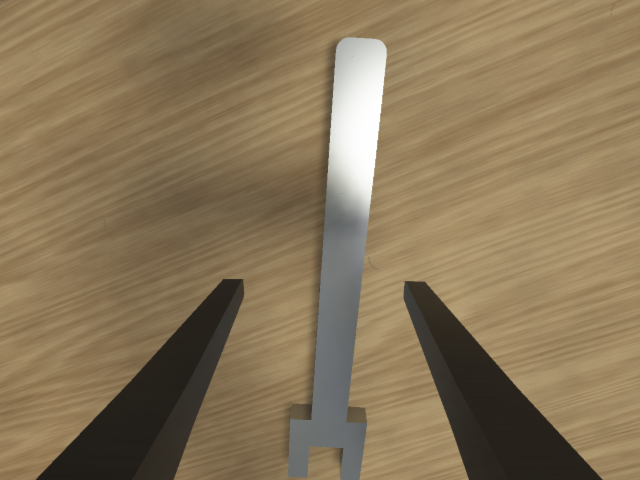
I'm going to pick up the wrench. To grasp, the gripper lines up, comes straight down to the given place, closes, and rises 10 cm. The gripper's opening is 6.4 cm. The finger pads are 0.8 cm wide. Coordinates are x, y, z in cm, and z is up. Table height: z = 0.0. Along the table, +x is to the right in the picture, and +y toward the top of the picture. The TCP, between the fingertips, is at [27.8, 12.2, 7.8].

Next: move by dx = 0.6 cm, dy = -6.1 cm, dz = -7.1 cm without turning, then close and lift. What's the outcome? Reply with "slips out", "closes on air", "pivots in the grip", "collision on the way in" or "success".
success

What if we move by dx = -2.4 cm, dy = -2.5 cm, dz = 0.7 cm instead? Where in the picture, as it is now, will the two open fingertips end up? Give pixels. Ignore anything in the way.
[185, 348] and [343, 350]

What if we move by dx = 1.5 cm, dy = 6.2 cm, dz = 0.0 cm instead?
[273, 125] and [461, 126]

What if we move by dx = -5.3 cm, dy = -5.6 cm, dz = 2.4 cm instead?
[106, 441] and [268, 444]

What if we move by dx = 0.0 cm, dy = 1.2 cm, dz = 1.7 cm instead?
[231, 277] and [416, 279]

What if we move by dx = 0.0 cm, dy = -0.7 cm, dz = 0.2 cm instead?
[243, 304] and [403, 306]

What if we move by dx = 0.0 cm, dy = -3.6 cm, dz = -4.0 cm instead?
[264, 311] and [383, 313]

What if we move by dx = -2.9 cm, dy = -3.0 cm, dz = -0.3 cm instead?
[184, 344] and [330, 346]
